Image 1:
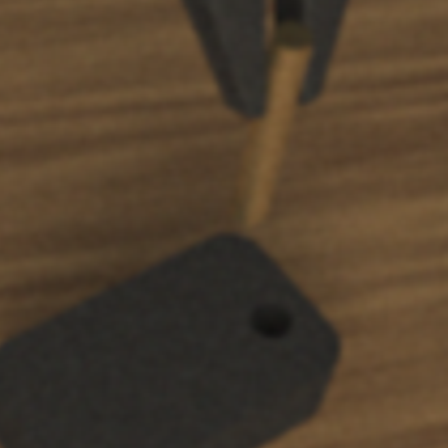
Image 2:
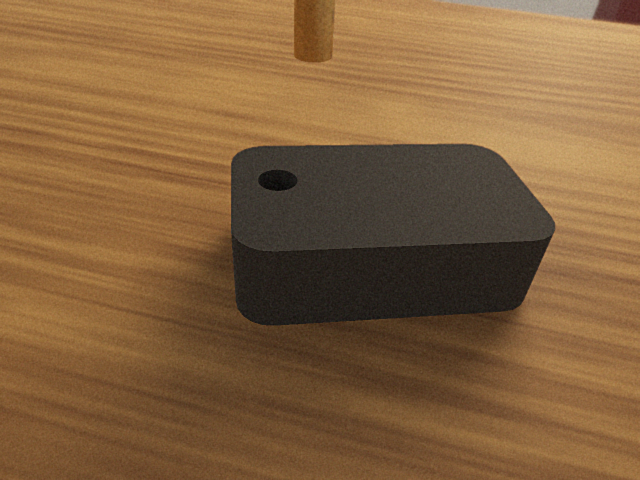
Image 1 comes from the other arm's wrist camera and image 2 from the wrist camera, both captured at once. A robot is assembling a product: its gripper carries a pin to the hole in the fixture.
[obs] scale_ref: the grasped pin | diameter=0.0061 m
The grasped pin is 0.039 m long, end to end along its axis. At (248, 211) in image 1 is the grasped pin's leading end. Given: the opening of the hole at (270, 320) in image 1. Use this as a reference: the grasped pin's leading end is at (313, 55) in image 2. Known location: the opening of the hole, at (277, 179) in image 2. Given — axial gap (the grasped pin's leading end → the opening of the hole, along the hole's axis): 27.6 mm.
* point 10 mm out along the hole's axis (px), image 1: (280, 289)
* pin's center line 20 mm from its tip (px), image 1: (269, 128)
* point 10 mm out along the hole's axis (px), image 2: (278, 134)
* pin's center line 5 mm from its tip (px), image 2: (314, 22)
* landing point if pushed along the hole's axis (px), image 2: (305, 200)
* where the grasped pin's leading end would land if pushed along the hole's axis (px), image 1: (225, 304)
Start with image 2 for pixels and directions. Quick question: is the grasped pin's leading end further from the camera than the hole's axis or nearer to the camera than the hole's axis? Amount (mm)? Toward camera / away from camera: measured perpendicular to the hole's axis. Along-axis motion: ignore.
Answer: 7 mm nearer
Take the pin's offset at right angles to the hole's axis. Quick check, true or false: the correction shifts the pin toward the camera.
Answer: False
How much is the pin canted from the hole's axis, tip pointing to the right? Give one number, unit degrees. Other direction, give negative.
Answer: 1
